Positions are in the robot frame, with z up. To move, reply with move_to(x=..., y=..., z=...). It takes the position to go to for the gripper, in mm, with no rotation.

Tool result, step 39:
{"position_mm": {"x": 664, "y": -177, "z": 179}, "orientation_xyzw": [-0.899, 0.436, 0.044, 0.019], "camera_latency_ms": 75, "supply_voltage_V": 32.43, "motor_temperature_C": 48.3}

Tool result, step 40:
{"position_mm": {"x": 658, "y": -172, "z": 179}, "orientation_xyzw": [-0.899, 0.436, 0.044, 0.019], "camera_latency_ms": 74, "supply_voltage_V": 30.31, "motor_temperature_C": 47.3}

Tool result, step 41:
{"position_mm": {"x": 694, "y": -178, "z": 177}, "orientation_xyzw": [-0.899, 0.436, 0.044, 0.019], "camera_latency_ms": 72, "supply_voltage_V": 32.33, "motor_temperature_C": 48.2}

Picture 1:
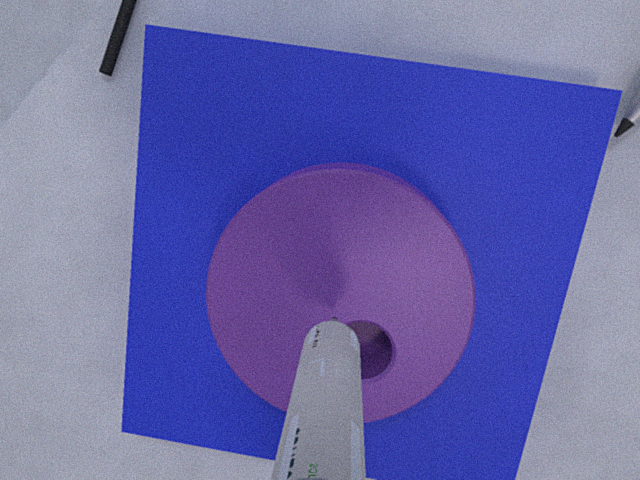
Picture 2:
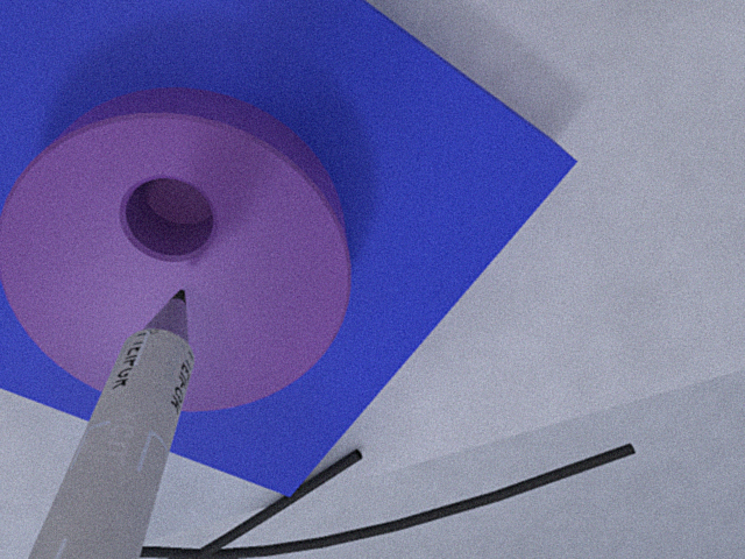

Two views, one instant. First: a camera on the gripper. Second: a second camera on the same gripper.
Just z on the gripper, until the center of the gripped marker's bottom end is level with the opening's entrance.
move_to(x=694, y=-178, z=169)
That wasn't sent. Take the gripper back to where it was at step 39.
move_to(x=664, y=-177, z=179)
